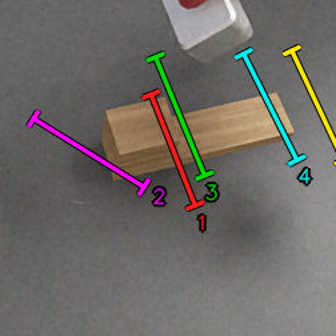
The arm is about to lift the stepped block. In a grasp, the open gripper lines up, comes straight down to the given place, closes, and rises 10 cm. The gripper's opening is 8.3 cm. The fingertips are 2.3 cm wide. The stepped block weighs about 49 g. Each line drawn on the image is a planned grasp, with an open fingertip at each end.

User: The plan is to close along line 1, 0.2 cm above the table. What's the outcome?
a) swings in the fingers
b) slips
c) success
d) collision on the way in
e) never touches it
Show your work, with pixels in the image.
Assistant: Open fingertips: (151, 94) and (195, 205)
Way in: clear.
The fingers overlap it by 4.2 cm from their tips.
Width at the pads: 3.3 cm
Once gripped, the pads press on it about 15° from head-on.
Weight: about 49 g
Center of mass: (171, 136), 0.2 cm horizontally from the middle of where it's gripped
The pads can hold that.
Answer: c
